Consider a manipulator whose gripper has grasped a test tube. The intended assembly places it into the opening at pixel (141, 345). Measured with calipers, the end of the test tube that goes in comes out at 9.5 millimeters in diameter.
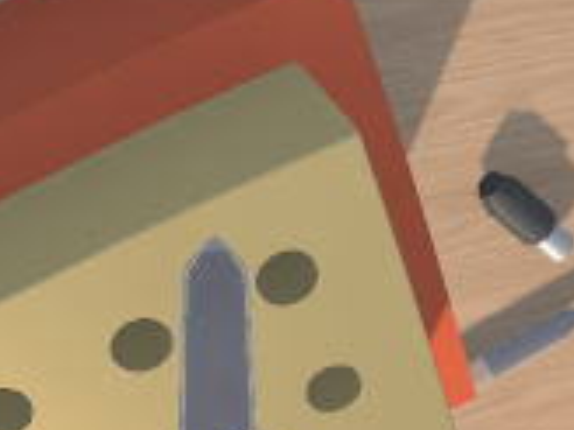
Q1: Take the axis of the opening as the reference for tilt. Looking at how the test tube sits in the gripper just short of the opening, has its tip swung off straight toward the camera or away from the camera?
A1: Its tip has swung 2° toward the camera.
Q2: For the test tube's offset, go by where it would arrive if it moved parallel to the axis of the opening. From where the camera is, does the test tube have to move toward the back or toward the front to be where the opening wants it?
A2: back
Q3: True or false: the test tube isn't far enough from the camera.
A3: True
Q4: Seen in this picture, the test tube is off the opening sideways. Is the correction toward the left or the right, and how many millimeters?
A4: Toward the left, 16 mm
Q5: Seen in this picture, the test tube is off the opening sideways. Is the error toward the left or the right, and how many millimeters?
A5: Toward the right, 16 mm
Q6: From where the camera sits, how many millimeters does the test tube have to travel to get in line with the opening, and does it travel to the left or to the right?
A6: 16 mm, to the left
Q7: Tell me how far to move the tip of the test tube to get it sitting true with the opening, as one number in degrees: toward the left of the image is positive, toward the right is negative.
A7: 14°
